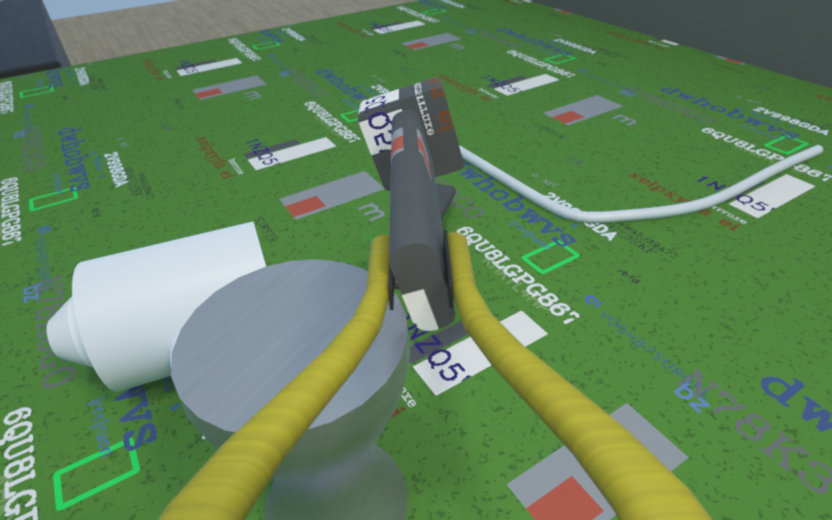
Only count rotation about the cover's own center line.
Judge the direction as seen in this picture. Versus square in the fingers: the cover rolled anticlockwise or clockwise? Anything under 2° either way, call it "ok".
Anticlockwise

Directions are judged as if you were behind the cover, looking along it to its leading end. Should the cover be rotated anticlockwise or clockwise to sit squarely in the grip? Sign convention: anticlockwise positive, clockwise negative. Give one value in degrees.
-15.5

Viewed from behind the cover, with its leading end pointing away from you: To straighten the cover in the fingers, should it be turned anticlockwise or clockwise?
Clockwise
